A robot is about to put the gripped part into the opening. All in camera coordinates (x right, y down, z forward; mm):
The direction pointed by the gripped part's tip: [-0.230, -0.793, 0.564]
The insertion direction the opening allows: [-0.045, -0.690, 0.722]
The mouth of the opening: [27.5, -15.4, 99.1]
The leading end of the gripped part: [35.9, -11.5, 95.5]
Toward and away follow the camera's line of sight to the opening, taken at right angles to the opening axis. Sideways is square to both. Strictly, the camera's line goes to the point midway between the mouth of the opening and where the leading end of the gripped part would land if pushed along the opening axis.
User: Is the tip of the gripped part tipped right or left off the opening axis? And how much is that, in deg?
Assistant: left, 4°
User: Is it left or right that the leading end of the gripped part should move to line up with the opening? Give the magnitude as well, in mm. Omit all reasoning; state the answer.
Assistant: left, 6.8 mm
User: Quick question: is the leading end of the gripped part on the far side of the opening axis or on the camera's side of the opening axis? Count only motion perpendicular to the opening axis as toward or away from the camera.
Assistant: far side
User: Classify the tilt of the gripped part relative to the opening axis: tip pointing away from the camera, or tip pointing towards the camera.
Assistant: towards
